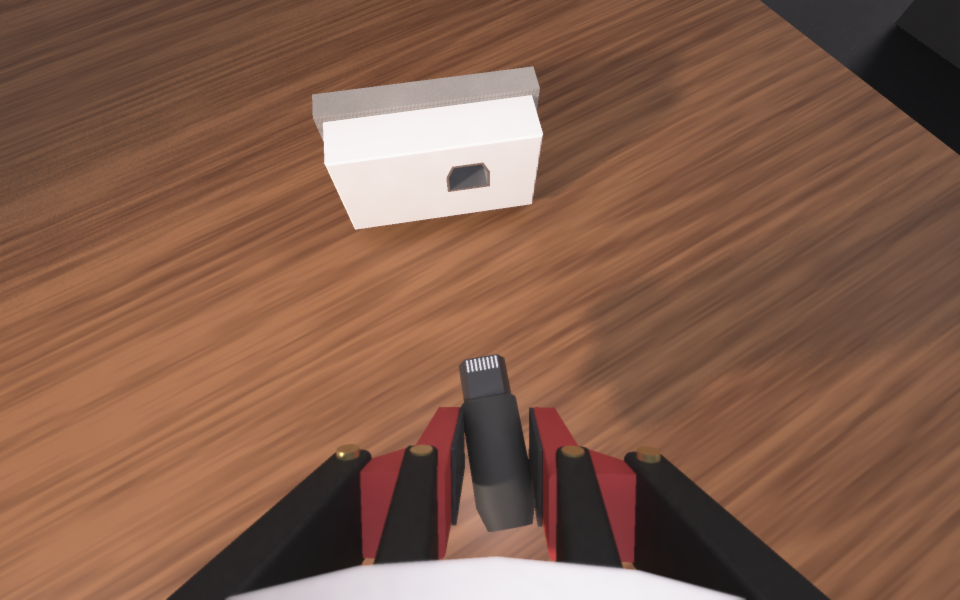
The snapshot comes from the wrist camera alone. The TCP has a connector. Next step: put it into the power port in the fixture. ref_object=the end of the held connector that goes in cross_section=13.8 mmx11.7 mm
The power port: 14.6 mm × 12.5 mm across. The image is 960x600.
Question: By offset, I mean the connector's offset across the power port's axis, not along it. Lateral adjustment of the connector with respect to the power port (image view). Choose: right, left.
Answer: Right

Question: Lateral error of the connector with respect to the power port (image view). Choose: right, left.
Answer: Left

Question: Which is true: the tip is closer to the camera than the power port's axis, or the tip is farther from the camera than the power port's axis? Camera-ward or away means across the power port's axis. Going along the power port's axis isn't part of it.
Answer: closer
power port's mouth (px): [468, 177]
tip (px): [481, 362]
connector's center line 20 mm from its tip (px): [493, 429]
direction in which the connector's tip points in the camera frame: [-0.16, -0.90, 0.40]
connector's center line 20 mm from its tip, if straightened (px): [493, 429]
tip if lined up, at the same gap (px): [504, 364]
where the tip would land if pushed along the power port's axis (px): [447, 167]
